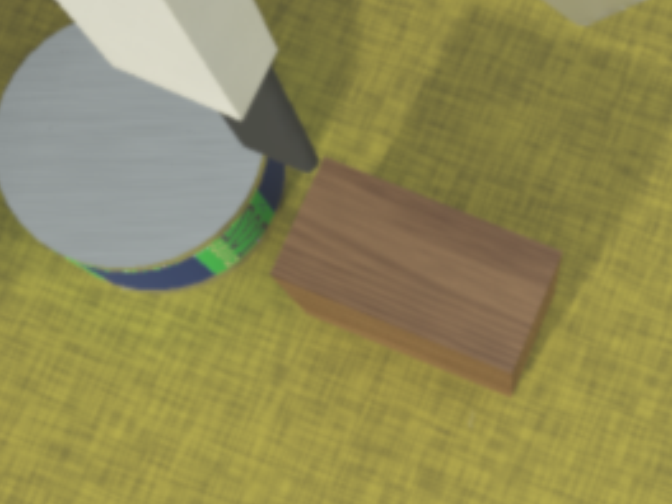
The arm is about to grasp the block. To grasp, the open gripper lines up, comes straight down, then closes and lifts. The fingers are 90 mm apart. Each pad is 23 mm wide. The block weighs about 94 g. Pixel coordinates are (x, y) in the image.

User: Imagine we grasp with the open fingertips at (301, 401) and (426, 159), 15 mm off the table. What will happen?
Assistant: It's held firmly, and lifts cleanly.
